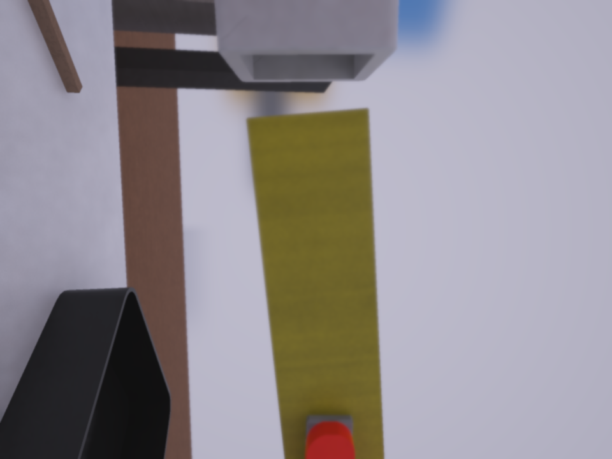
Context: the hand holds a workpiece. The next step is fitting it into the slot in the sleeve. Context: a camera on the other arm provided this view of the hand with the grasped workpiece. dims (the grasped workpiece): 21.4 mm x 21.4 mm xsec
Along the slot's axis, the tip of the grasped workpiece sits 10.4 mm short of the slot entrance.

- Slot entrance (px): (305, 68)
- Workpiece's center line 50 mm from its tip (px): (323, 343)
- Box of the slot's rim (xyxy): [239, 53, 375, 79]
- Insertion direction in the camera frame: [-0.01, -0.98, -0.21]
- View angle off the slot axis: 79°
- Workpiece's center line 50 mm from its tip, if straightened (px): (308, 343)
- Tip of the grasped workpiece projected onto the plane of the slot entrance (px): (305, 62)
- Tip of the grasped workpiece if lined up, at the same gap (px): (306, 119)
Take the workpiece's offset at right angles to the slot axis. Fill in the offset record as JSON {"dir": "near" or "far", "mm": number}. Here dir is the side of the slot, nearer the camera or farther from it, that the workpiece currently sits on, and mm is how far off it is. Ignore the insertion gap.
{"dir": "near", "mm": 6}
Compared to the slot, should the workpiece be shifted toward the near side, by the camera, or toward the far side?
Toward the far side, 6 mm.
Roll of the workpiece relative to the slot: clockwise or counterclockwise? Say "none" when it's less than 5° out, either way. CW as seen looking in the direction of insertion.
none
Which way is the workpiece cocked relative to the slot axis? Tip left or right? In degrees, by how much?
Left, 4°
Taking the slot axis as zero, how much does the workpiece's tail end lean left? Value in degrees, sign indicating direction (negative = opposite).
-4
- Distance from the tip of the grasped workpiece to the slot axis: 6 mm
